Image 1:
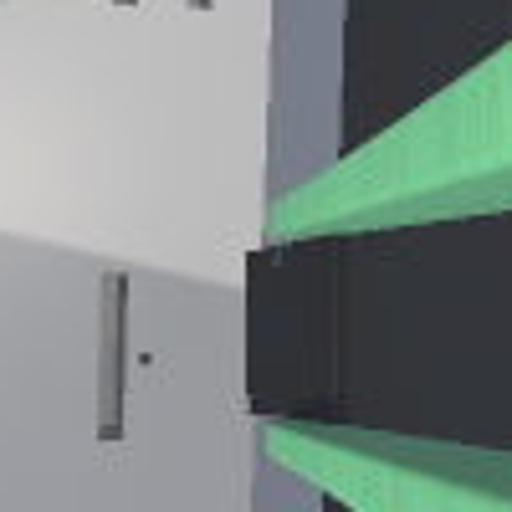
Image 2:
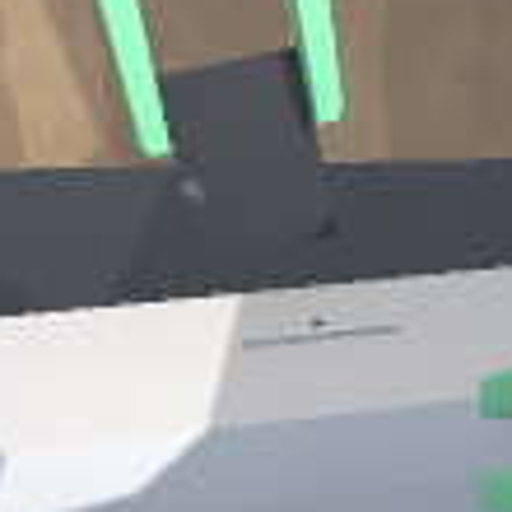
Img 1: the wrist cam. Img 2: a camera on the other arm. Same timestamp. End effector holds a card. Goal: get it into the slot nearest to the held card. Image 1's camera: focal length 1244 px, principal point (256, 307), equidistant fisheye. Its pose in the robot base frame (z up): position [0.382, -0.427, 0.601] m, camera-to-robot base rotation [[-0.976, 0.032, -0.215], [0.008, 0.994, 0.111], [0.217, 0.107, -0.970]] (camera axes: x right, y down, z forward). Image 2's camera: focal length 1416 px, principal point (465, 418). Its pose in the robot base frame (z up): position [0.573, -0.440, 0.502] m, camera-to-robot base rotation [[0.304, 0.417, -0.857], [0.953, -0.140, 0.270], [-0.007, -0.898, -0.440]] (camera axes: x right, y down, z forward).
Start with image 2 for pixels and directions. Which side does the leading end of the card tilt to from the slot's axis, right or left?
right
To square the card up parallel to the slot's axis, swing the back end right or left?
right
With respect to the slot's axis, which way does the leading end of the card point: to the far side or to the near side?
near side
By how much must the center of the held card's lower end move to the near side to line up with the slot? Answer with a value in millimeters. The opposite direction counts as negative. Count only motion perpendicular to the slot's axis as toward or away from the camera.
19.0
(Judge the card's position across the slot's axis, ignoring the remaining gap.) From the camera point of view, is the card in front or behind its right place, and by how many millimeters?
Behind, 19.0 mm
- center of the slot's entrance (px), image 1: (112, 358)
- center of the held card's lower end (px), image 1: (253, 332)
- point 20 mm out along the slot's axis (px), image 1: (128, 379)
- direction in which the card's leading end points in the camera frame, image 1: [-0.34, 0.04, 0.94]
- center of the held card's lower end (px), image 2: (270, 249)
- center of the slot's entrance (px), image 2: (322, 335)
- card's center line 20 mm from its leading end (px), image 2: (242, 134)
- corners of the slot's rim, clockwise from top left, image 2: (242, 339), (397, 323), (402, 331), (245, 348)
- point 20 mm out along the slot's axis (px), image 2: (316, 217)
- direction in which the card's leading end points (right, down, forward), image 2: [0.18, 0.92, 0.35]
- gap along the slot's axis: 8.6 mm
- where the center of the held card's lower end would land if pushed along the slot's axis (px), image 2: (273, 296)
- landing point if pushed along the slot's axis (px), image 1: (241, 325)
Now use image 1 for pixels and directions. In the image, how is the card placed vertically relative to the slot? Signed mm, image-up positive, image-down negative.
+4.5 mm
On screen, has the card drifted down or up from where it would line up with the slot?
Up
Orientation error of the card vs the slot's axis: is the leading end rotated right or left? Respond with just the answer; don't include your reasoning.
left
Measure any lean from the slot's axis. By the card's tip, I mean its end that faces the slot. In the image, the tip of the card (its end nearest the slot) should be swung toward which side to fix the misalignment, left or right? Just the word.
right
